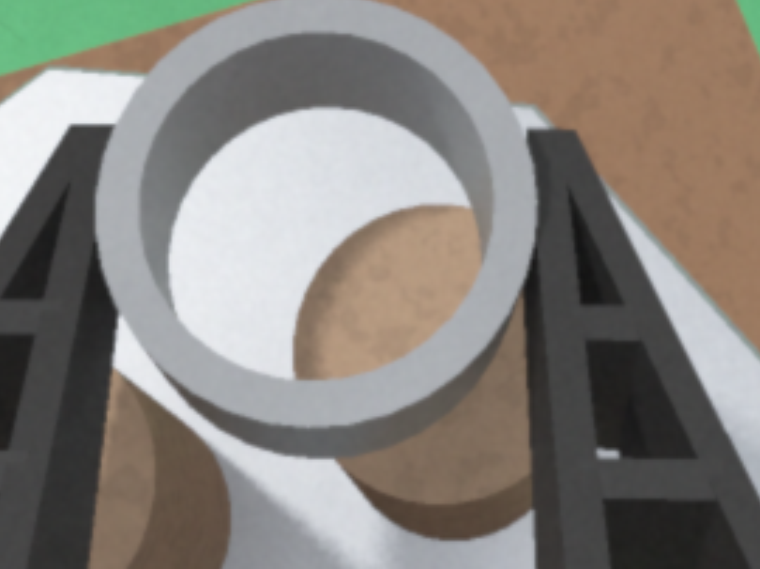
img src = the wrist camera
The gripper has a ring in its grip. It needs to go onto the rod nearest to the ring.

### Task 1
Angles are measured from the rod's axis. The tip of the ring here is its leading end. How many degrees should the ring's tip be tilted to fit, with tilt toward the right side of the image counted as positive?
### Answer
4°
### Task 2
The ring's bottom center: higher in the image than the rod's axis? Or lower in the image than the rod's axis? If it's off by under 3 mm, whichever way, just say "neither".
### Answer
higher
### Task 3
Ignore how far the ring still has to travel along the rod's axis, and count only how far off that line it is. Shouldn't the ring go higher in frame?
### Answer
No
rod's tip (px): (438, 348)
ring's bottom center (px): (325, 256)
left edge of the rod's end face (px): (292, 350)
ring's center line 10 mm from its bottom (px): (320, 225)
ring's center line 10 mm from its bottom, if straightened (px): (311, 225)
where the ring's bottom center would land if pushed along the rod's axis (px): (330, 268)
